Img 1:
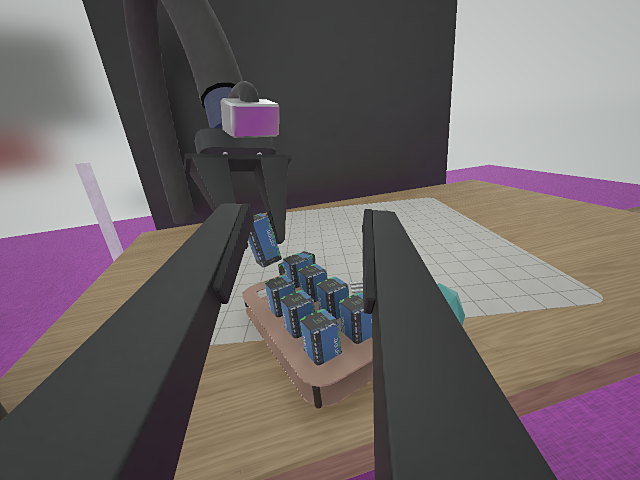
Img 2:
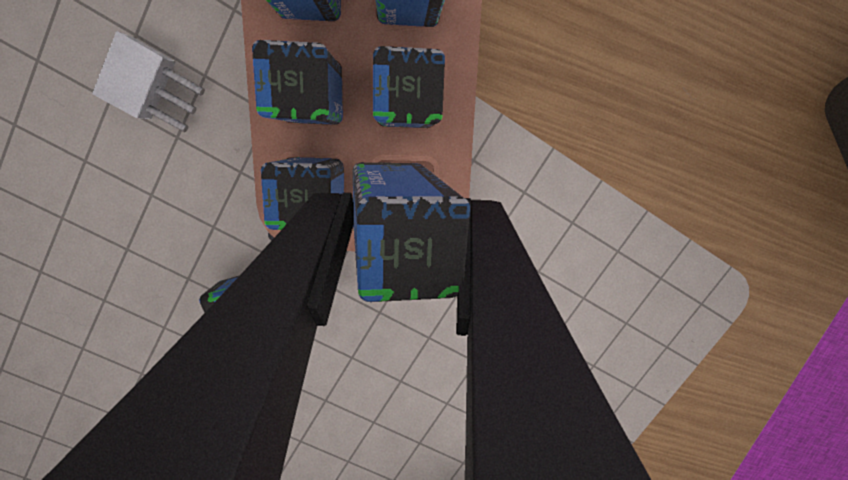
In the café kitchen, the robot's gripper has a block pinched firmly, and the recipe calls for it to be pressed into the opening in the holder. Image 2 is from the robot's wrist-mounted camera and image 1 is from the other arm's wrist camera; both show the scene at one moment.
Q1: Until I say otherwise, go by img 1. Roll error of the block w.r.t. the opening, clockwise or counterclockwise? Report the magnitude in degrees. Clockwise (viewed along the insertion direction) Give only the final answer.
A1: 0°
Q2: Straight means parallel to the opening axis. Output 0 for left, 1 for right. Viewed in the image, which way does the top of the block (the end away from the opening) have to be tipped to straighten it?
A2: 1
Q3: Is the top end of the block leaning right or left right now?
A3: Left
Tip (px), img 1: (269, 260)
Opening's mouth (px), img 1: (269, 291)
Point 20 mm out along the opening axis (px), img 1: (265, 274)
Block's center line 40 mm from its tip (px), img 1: (256, 223)
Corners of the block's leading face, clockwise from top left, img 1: (256, 262), (274, 254), (282, 259), (263, 268)
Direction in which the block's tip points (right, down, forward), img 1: [0.24, 0.90, 0.36]
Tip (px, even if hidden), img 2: (389, 198)
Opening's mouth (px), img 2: (404, 189)
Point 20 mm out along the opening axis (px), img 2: (405, 197)
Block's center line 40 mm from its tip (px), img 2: (409, 243)
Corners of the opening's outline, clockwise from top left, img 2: (375, 159), (434, 161), (432, 218), (375, 217)
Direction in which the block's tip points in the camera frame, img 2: [-0.19, -0.33, 0.93]
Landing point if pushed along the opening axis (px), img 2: (391, 185)
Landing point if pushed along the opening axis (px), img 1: (274, 290)
